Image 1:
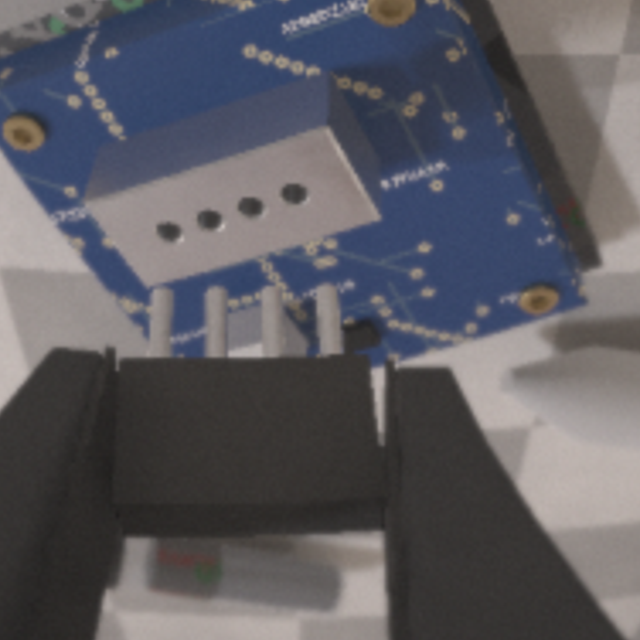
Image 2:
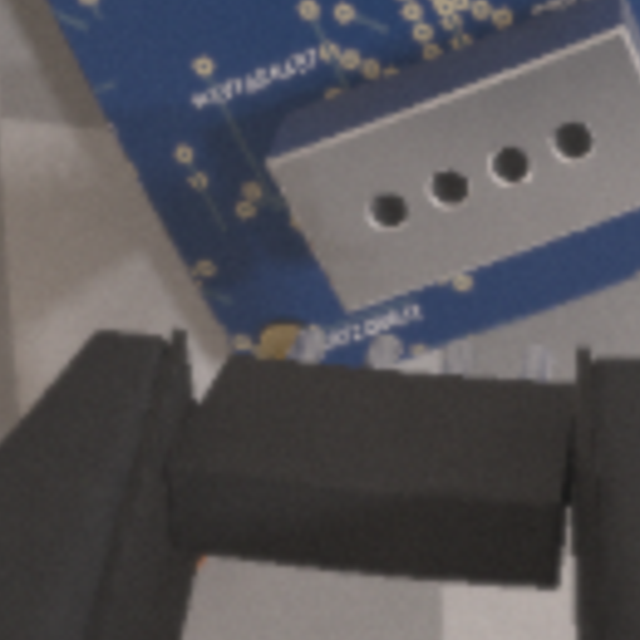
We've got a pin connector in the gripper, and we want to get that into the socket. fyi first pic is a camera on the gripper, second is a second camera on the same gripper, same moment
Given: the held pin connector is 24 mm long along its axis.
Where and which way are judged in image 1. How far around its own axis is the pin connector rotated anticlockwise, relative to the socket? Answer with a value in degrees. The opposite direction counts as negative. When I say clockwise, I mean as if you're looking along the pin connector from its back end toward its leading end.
-25

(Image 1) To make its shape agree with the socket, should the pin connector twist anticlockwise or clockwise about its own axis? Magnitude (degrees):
25 degrees anticlockwise

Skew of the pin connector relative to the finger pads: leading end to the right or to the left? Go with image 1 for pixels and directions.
Left

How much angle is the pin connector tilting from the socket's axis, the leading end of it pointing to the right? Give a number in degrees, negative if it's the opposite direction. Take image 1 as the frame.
-5

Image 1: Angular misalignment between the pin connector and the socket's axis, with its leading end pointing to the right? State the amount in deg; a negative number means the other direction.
-5

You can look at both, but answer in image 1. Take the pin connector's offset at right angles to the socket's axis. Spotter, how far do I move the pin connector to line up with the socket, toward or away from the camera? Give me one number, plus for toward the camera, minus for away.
-5.8 mm

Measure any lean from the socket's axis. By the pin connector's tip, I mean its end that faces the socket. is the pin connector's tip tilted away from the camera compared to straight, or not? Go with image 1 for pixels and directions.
no

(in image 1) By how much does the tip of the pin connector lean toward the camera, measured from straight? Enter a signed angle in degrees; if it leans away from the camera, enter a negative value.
5°

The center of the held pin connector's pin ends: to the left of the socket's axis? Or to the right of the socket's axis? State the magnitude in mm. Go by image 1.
2.3 mm right
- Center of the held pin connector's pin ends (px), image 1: (244, 292)
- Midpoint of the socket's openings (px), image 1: (230, 215)
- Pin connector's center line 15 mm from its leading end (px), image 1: (247, 429)
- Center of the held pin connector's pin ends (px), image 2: (424, 350)
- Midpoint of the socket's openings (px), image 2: (479, 178)
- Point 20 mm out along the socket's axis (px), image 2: (466, 306)
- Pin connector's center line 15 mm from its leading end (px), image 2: (386, 454)
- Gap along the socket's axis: 16.6 mm
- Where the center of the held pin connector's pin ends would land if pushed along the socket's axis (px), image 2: (440, 241)
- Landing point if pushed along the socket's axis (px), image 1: (256, 178)

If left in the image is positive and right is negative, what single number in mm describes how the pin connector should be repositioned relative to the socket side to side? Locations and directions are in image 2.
-2.4 mm

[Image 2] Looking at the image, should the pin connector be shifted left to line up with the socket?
No
